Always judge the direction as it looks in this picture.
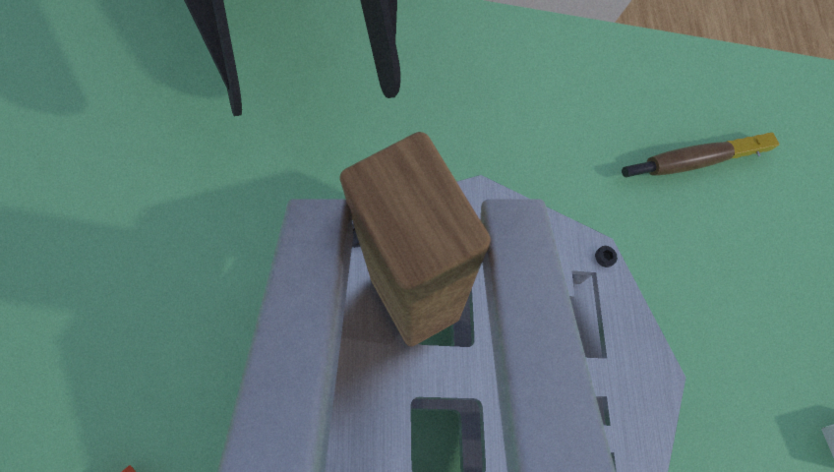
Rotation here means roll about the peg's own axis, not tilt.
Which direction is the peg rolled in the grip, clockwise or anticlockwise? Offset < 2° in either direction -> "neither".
Anticlockwise
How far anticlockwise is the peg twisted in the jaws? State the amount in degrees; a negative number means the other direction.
29
